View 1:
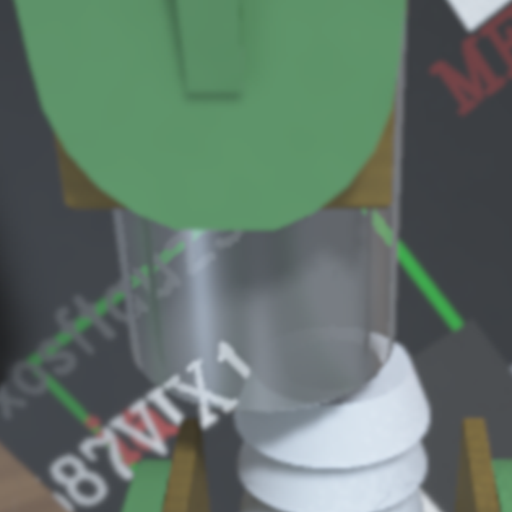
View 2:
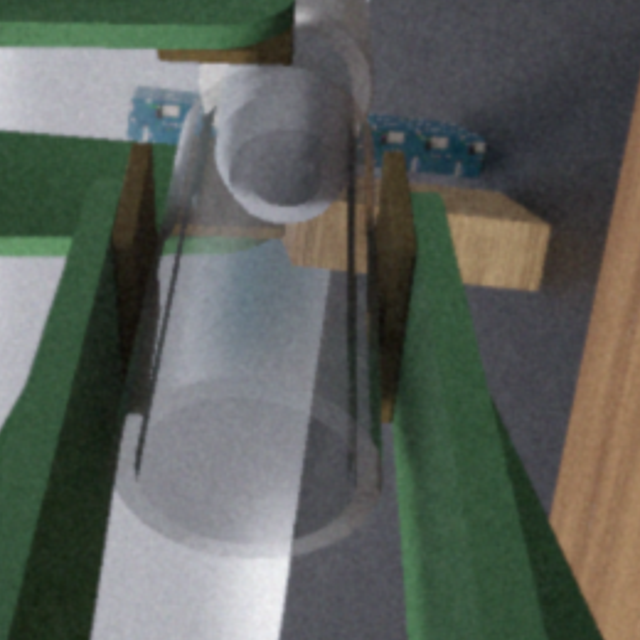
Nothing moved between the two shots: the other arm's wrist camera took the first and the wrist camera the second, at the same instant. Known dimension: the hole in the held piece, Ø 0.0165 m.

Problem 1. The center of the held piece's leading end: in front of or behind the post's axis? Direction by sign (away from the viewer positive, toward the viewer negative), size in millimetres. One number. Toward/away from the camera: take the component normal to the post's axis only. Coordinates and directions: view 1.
-0.9
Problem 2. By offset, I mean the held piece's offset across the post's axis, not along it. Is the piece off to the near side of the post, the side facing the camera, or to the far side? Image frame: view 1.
near
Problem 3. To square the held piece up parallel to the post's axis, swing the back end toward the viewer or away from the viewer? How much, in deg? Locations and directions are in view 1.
Away, 2°
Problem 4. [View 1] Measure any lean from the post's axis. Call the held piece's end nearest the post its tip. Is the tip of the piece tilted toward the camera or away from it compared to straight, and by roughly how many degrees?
Away from the camera, 2°
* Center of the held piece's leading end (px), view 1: (263, 340)
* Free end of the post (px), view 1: (331, 363)
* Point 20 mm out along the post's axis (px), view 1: (330, 108)
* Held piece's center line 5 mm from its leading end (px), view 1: (261, 282)
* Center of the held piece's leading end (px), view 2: (277, 150)
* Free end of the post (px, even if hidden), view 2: (285, 177)
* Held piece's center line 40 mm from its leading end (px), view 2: (249, 434)
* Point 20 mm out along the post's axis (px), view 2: (283, 296)
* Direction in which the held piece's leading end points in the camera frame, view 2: [0.06, -0.63, 0.77]
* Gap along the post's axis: 2.6 mm
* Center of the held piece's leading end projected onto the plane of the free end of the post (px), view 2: (277, 136)
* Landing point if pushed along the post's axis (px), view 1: (265, 370)
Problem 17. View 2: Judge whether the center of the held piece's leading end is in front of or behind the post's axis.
In front
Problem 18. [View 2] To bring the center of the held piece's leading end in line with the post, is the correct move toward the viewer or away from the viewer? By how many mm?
Away, 5.3 mm
